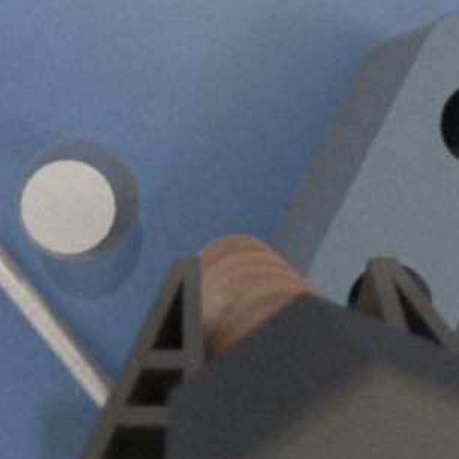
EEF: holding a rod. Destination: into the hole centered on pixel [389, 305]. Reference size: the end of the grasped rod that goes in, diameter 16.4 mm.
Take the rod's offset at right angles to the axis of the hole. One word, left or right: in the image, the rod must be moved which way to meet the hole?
right
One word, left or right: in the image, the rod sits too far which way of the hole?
left
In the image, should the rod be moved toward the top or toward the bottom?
Bottom
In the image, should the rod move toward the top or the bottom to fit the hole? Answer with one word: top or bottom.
bottom
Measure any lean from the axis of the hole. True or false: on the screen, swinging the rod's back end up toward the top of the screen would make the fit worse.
True
